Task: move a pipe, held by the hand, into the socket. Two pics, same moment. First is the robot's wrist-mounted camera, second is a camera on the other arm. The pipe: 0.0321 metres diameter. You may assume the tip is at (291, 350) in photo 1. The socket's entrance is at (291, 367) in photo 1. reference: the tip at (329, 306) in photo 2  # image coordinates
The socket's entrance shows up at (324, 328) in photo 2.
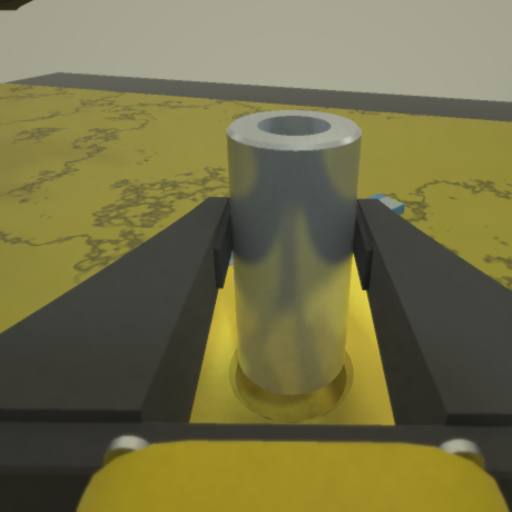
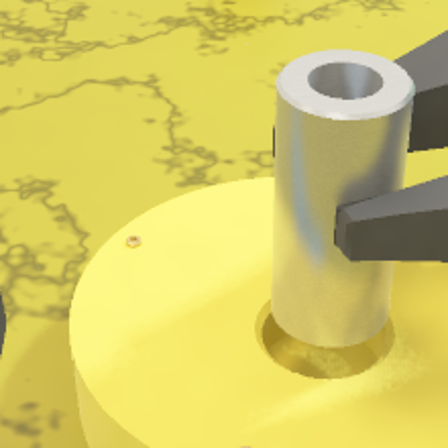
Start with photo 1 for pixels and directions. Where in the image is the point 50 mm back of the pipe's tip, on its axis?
(293, 199)
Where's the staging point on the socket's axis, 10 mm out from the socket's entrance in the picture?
(291, 342)
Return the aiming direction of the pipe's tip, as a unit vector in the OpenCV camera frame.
[-0.01, 0.92, 0.39]
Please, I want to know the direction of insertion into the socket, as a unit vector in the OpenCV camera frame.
[-0.01, 0.92, 0.39]
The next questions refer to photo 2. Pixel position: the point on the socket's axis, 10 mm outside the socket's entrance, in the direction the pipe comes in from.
(326, 301)
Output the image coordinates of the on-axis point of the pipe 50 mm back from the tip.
(340, 151)
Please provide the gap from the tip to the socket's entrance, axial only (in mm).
8 mm
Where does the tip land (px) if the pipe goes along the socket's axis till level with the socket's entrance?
(328, 327)
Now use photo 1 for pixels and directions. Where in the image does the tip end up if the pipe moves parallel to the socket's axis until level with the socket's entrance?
(291, 369)
